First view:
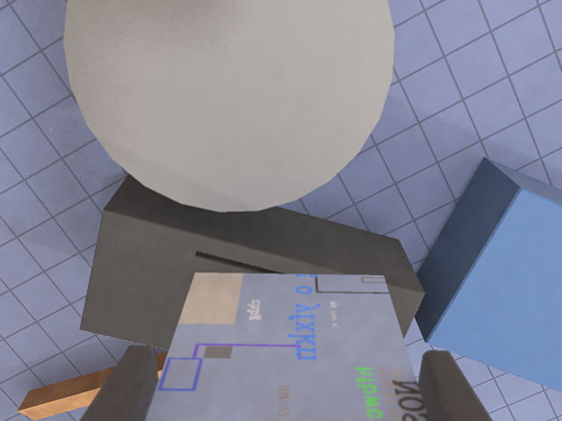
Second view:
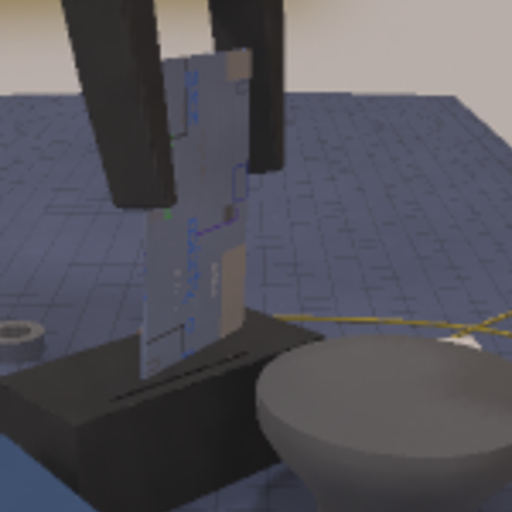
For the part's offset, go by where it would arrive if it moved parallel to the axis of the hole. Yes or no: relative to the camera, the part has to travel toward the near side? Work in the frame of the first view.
No
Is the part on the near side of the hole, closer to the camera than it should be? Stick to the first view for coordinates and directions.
Yes
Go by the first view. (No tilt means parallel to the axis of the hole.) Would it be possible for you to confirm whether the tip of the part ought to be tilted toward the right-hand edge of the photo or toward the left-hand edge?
It ought to be tilted toward the left-hand edge.
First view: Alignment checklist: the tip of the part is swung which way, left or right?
right
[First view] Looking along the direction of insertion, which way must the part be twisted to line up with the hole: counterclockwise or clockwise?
clockwise
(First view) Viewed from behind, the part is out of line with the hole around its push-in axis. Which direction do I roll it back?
Clockwise
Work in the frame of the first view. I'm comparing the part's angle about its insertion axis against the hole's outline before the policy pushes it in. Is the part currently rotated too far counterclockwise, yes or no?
Yes.
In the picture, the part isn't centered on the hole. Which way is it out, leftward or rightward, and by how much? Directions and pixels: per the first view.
Rightward, 1.9 mm
